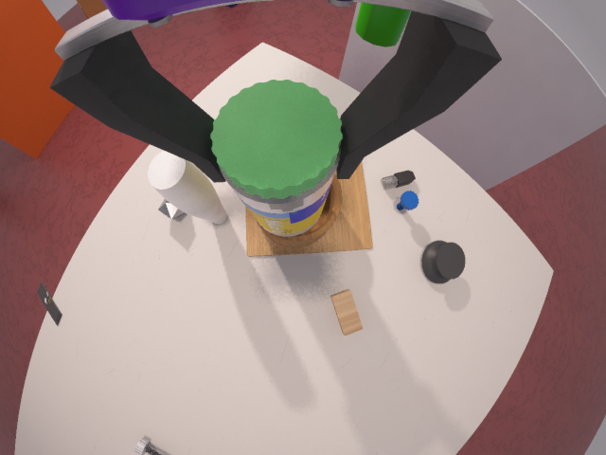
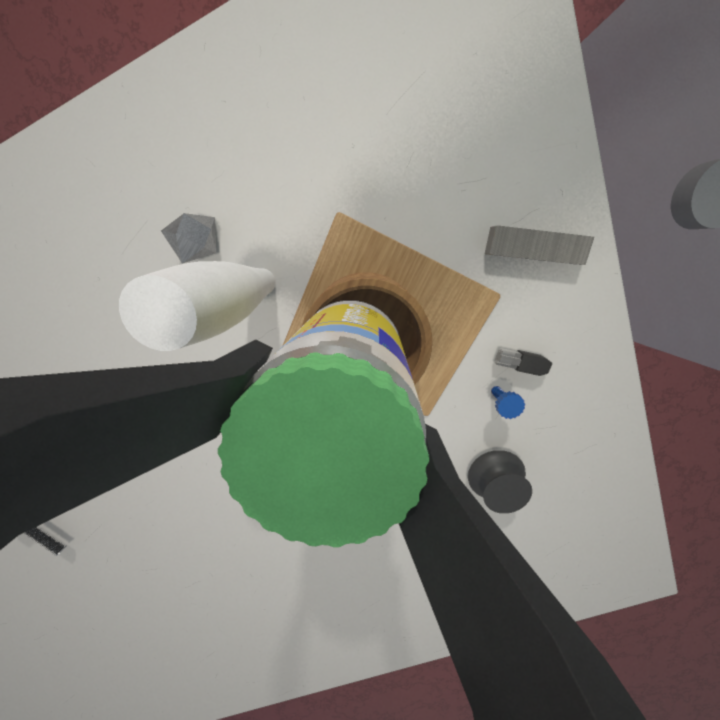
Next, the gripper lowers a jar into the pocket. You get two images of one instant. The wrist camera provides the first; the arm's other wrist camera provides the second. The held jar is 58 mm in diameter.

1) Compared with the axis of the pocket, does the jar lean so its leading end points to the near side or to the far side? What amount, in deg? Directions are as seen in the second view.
far side, 0.9°
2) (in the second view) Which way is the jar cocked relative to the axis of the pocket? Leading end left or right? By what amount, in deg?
right, 1.9°
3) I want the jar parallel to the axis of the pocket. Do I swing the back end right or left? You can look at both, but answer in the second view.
right
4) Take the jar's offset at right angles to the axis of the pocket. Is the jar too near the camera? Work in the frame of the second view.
No
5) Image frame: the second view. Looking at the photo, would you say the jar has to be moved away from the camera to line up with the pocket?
No
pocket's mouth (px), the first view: (295, 194)
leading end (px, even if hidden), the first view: (287, 201)
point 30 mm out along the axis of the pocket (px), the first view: (296, 181)
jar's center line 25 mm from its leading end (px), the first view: (285, 191)
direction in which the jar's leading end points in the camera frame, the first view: [0.00, 0.20, 0.98]
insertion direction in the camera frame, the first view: [-0.04, 0.20, 0.98]
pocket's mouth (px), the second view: (366, 346)
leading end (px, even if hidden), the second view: (350, 350)
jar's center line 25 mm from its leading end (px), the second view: (347, 364)
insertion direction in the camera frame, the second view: [0.00, -0.33, 0.94]
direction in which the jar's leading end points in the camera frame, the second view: [0.03, -0.31, 0.95]
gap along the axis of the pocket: 1.1 mm
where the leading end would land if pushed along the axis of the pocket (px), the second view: (350, 350)
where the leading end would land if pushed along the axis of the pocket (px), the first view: (287, 201)
